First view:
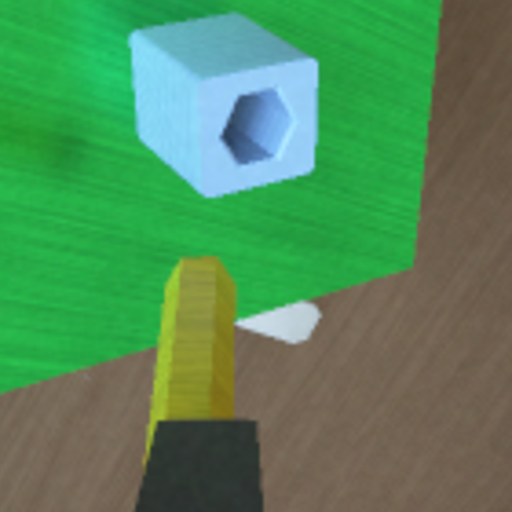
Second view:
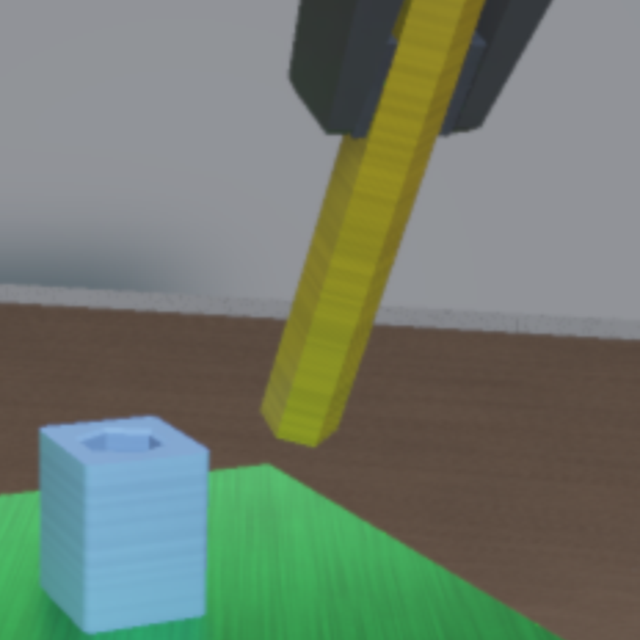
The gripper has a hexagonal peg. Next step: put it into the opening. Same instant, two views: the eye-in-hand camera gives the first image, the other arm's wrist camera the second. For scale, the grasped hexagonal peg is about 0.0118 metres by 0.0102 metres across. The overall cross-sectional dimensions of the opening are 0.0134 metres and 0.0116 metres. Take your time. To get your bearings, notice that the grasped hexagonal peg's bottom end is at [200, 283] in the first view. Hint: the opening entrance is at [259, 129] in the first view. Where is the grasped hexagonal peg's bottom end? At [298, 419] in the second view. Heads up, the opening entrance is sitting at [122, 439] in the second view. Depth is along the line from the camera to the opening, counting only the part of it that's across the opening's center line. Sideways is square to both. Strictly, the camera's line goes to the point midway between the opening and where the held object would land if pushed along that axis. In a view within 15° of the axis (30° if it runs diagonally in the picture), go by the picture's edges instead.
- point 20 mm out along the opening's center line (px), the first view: [324, 177]
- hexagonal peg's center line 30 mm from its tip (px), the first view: [193, 386]
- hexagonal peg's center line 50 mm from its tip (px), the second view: [389, 137]
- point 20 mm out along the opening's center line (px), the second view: [124, 310]
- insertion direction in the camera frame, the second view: [-0.02, 0.98, 0.20]
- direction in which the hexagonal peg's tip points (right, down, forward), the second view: [-0.19, 0.77, 0.61]
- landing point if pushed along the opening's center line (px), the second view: [297, 449]
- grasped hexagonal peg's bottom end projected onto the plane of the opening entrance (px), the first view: [188, 271]

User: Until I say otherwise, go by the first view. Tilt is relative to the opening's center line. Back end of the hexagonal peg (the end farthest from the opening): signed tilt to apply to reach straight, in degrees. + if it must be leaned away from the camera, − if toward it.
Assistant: 21°

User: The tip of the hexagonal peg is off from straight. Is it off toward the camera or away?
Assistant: away

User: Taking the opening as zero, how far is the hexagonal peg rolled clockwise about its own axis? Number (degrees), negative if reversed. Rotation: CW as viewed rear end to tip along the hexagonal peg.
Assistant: 0

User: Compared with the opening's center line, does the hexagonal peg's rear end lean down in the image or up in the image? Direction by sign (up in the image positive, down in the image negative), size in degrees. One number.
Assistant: -20

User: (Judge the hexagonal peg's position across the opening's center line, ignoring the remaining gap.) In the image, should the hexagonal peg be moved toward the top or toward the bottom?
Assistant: Top

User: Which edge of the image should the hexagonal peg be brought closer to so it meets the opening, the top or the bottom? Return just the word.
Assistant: top

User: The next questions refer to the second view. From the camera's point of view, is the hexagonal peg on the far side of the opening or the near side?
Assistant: The near side

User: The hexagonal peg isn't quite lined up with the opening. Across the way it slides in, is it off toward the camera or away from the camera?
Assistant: toward
